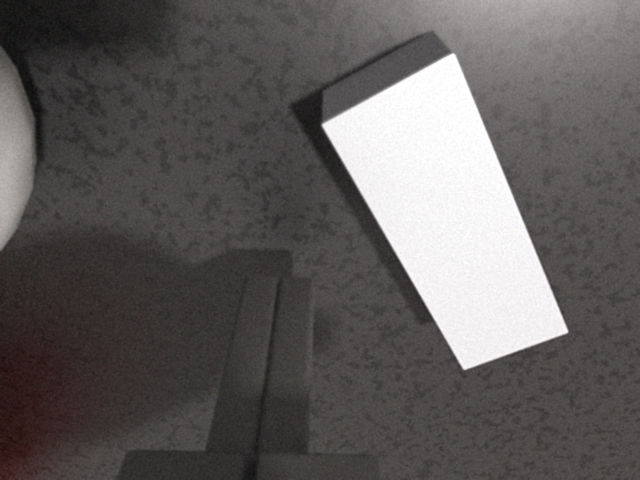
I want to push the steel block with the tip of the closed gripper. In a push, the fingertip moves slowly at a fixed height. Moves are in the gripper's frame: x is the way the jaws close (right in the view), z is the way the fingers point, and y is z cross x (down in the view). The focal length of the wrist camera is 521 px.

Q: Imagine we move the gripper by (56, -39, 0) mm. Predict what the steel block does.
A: It slides, and turns clockwise by about 40° (seen from above).
